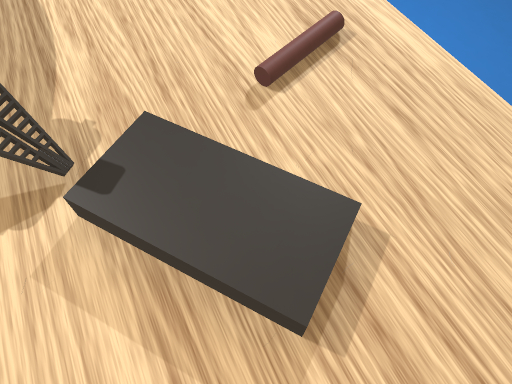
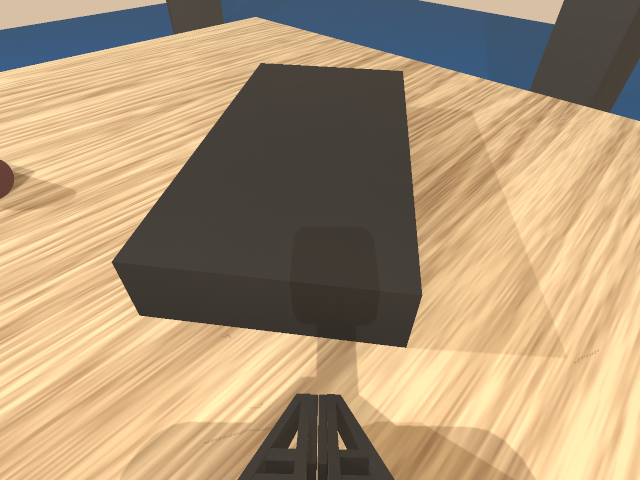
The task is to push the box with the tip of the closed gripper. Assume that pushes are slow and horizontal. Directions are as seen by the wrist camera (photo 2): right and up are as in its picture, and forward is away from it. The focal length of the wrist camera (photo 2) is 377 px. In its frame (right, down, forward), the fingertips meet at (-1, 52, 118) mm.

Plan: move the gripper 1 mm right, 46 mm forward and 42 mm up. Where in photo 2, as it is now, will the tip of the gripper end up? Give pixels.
(321, 262)

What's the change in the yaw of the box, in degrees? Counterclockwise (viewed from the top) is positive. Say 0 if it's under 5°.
0
